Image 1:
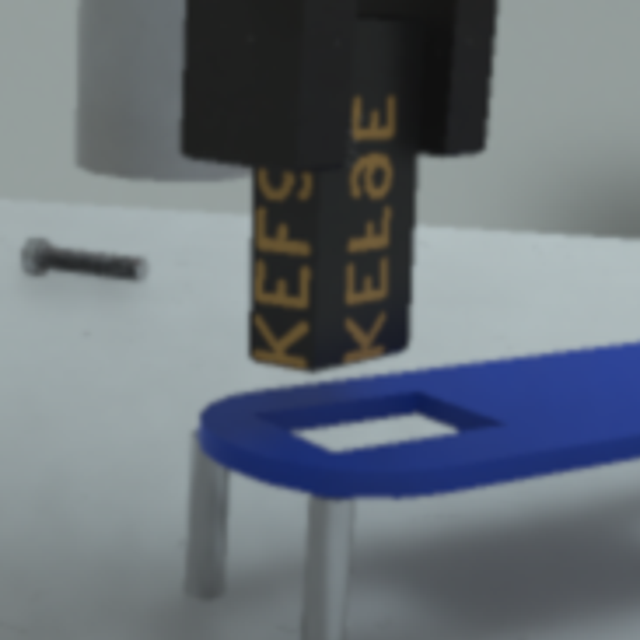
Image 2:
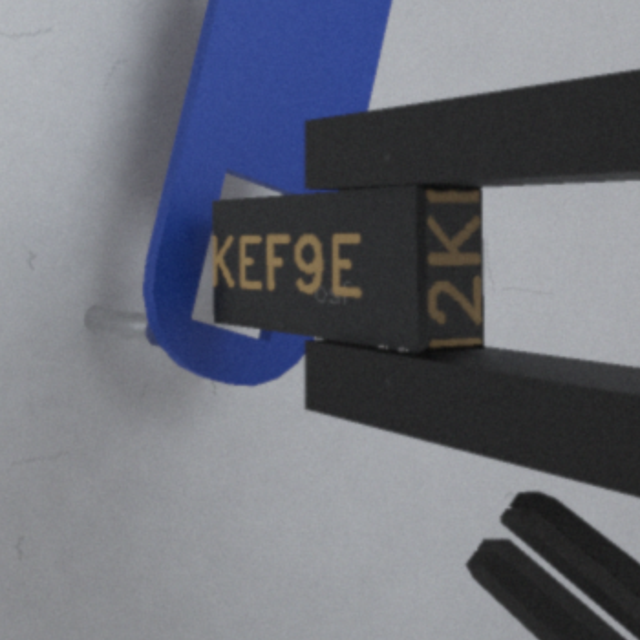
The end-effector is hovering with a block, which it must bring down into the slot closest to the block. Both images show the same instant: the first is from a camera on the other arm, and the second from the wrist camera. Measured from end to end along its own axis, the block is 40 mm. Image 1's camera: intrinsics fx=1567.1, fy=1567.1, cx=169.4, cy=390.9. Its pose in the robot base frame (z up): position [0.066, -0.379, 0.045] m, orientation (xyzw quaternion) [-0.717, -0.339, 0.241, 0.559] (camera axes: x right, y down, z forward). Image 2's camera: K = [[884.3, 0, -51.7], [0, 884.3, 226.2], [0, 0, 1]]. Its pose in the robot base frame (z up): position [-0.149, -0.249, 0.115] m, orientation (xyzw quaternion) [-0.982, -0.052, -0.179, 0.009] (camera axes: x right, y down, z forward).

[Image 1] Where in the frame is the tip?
(330, 358)
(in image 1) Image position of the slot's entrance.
(379, 419)
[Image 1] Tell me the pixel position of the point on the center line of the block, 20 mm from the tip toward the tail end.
(336, 189)
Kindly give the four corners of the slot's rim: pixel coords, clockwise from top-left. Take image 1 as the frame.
(250, 414), (418, 391), (507, 424), (333, 451)
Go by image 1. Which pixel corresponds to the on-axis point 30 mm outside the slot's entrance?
(397, 163)
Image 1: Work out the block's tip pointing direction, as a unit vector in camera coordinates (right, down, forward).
[-0.01, 0.98, 0.22]
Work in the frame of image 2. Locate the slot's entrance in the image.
(248, 255)
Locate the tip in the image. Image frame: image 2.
(236, 261)
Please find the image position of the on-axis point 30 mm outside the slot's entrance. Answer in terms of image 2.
(398, 262)
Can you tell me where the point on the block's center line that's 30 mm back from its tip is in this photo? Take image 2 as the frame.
(386, 265)
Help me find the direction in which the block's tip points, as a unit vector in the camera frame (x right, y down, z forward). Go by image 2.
[-0.31, 0.02, 0.95]
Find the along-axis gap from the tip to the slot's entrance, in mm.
6.1 mm
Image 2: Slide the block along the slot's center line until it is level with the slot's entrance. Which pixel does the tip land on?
(212, 259)
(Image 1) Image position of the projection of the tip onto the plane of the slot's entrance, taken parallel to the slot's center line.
(327, 407)
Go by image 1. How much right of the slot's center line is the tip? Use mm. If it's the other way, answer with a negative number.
-6.2
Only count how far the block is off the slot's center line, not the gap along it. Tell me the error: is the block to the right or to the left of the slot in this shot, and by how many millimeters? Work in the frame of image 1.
To the left, 6.2 millimeters
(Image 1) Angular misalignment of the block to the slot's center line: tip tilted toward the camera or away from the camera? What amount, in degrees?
Toward, 2 deg
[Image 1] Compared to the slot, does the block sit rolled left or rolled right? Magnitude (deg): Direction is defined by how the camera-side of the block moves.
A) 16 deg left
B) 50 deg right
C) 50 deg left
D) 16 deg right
D
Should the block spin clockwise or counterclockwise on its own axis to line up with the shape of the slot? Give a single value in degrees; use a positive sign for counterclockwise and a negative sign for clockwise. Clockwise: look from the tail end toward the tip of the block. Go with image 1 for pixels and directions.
-16
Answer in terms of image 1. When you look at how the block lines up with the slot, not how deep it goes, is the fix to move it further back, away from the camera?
No
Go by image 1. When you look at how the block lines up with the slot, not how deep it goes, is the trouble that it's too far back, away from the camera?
Yes
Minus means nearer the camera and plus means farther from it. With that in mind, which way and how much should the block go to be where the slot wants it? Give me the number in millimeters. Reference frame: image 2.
+7.2 mm
